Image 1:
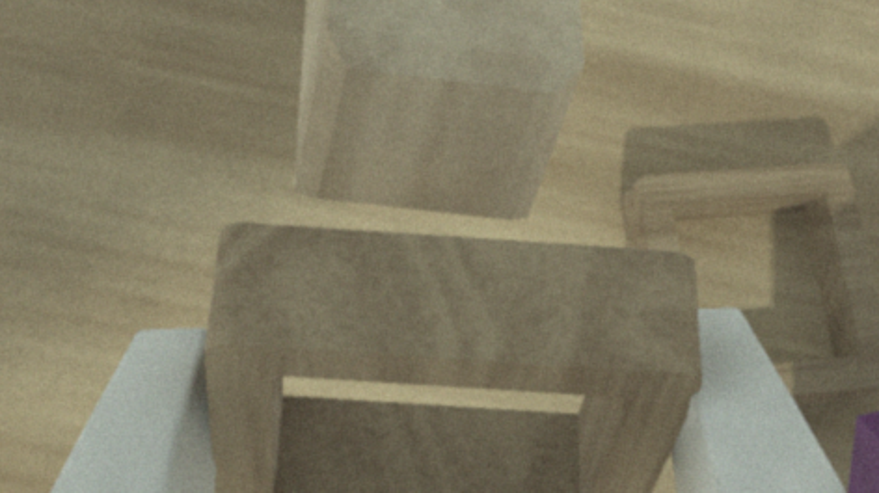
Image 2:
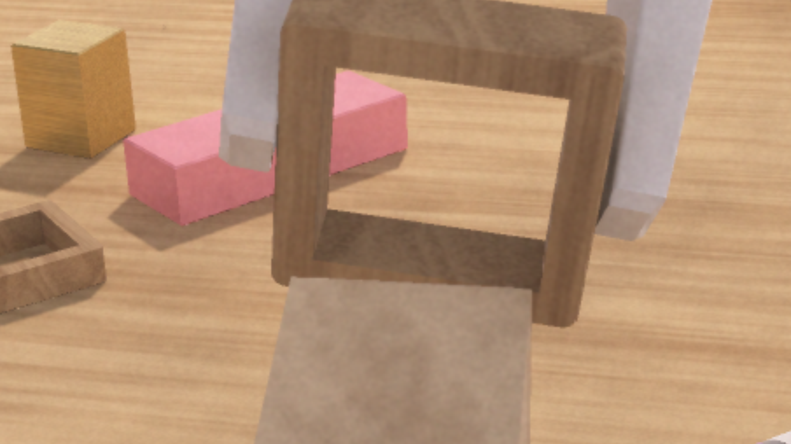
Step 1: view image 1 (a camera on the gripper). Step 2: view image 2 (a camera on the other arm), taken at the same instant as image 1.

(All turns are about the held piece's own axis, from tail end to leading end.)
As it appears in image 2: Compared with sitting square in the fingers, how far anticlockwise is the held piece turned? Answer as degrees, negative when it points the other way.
6
